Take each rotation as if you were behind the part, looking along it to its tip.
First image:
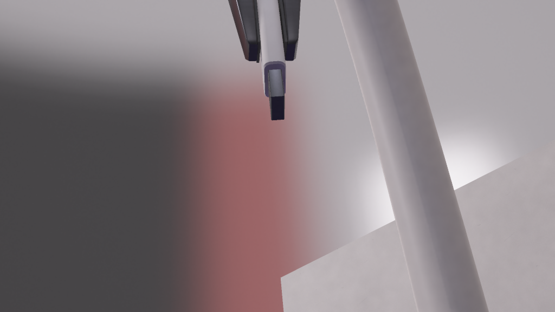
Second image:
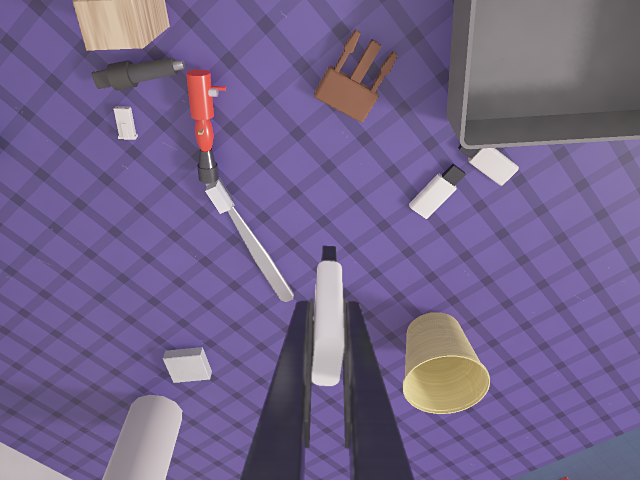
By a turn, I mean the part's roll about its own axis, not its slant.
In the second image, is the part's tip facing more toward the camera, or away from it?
away
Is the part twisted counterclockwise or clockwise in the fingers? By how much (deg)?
5° clockwise
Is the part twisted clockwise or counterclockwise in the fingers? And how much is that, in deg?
5° clockwise
